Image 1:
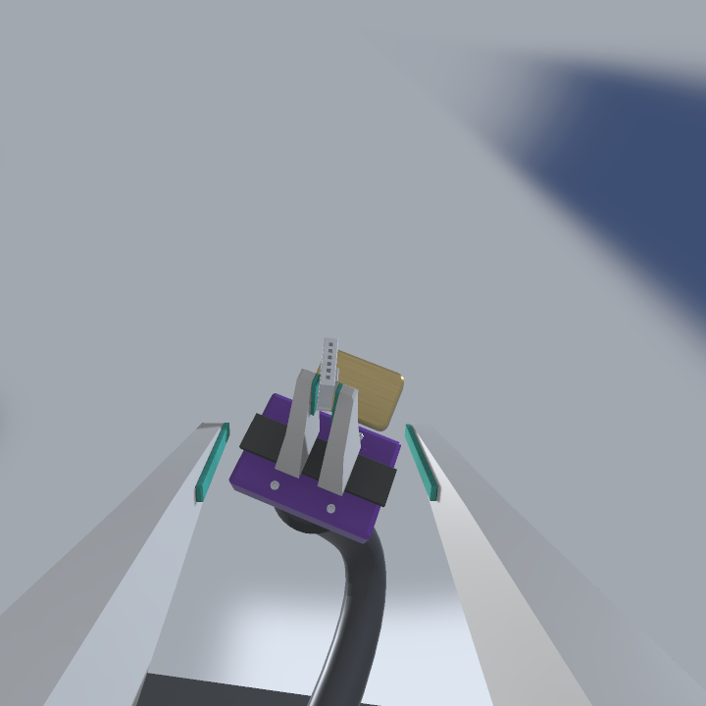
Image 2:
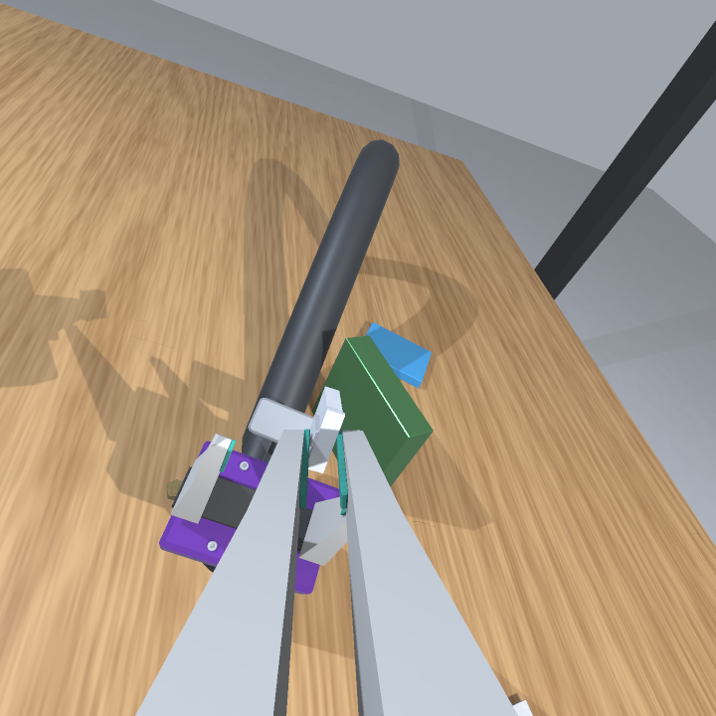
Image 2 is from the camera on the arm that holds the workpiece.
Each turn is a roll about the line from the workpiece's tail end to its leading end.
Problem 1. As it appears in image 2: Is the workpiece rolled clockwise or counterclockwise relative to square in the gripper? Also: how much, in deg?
Clockwise, 18°
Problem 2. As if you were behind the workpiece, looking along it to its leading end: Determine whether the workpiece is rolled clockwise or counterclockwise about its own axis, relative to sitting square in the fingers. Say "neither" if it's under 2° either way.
Clockwise
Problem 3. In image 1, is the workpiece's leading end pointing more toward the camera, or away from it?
Toward
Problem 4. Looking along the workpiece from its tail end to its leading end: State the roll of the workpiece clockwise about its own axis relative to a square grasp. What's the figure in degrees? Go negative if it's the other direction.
18
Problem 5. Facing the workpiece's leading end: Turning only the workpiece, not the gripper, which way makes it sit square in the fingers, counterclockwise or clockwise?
Clockwise
